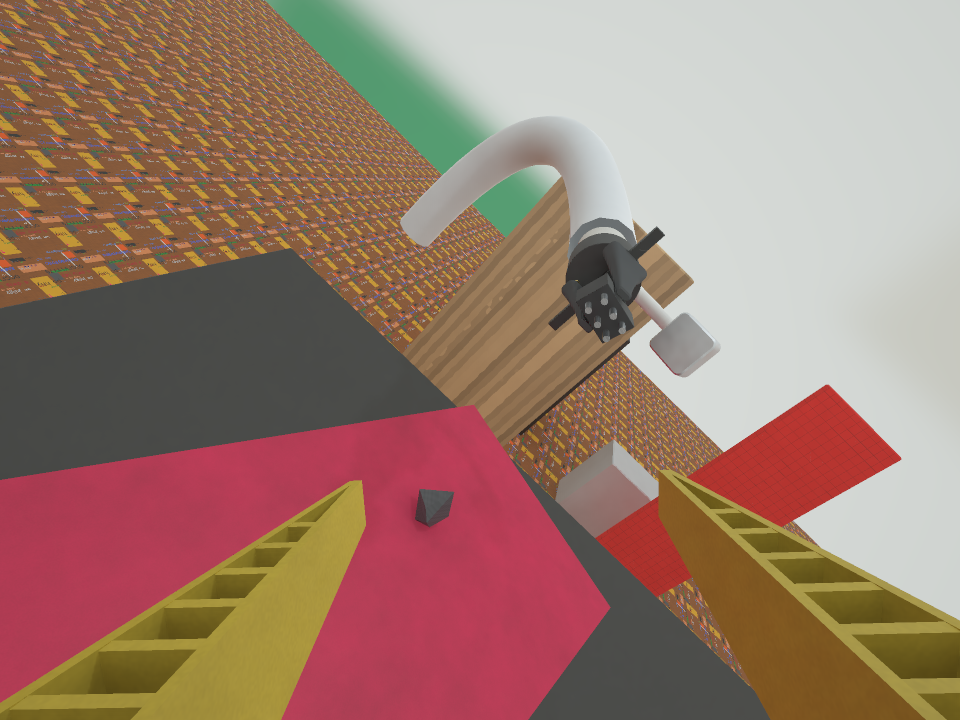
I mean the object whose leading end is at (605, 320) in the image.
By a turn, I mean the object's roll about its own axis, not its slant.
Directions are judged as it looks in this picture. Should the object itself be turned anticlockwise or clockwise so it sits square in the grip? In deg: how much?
anticlockwise, 12°
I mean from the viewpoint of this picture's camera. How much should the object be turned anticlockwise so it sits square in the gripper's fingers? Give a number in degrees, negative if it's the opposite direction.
12
